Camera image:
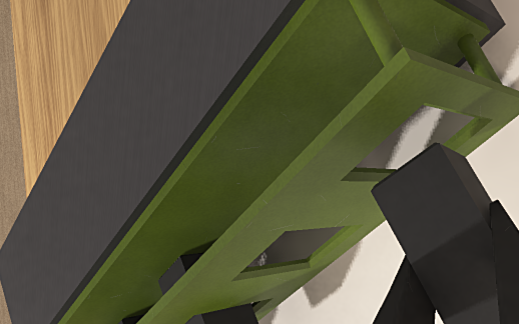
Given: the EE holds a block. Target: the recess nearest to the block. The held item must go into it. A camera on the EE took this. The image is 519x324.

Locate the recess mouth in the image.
(419, 149)
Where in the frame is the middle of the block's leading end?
(418, 169)
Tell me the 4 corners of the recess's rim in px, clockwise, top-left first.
(350, 176), (423, 109), (483, 123), (416, 178)
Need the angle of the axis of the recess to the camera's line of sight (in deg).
67.2 degrees
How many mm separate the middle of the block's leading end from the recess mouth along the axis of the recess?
7 mm
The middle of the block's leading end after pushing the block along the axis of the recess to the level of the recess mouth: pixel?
(405, 144)
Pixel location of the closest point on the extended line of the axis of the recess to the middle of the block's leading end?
(432, 172)
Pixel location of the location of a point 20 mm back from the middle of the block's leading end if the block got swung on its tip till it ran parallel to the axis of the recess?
(457, 244)
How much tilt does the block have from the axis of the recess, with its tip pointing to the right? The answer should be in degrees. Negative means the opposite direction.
-2.5
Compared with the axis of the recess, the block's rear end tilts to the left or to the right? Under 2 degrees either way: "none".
Right
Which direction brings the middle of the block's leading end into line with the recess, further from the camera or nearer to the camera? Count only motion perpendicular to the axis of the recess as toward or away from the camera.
Further
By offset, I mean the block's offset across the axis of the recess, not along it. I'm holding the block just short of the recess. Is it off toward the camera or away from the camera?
It's off toward the camera.
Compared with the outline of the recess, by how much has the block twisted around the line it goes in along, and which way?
Clockwise, 14.9°.
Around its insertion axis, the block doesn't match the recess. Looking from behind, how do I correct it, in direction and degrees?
Counter-clockwise by 14.9°
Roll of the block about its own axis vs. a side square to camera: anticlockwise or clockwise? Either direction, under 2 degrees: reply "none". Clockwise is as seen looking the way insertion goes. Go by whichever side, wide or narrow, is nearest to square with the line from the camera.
Anticlockwise
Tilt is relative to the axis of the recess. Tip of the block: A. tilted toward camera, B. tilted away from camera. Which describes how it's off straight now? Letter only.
A
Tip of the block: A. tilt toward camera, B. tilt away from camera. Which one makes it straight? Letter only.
B
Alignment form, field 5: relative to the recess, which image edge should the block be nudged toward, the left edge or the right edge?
Right edge
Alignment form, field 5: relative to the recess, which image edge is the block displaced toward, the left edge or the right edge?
Left edge
